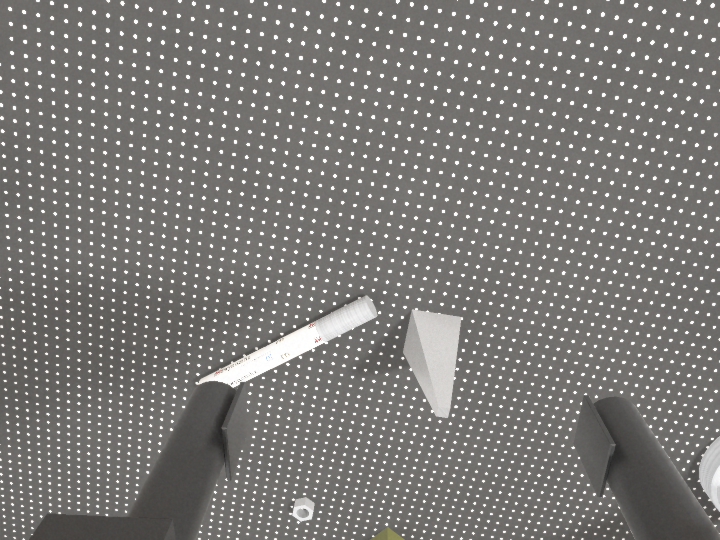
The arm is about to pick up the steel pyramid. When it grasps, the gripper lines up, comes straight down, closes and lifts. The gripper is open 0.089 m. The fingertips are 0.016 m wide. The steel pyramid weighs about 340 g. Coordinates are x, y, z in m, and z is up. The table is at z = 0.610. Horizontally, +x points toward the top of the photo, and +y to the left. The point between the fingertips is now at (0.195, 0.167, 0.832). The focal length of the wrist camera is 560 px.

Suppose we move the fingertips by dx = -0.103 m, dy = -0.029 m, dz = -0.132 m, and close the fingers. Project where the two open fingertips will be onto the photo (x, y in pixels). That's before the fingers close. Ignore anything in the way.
(366, 413) and (527, 419)

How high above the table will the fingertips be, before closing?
0.090 m

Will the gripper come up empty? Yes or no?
Yes

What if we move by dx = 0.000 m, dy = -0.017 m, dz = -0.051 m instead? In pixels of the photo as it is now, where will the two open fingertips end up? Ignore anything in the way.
(326, 318) and (581, 327)

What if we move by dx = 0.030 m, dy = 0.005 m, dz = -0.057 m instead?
(264, 230) and (525, 238)

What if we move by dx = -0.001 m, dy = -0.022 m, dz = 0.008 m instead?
(324, 430) and (675, 445)

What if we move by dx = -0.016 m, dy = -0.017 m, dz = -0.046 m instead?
(326, 363) and (578, 373)

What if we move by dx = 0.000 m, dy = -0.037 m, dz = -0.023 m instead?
(385, 362) and (679, 373)

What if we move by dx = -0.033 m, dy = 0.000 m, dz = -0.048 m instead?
(283, 400) and (523, 409)

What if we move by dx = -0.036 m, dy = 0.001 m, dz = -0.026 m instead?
(271, 446) and (535, 458)
